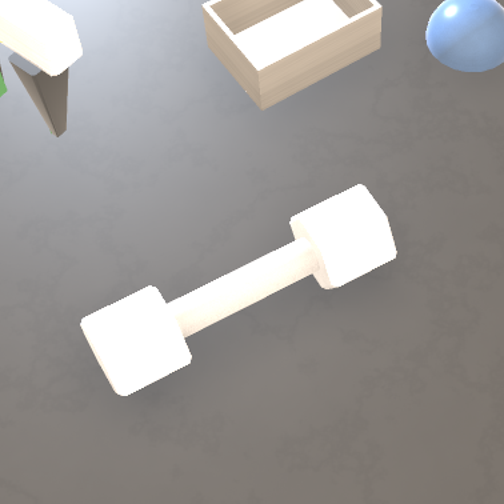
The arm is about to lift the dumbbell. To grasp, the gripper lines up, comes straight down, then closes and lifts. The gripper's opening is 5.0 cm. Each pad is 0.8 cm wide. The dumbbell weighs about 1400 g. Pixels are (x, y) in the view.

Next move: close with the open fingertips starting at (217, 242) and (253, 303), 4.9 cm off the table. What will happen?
The fingers miss it, and close on air.
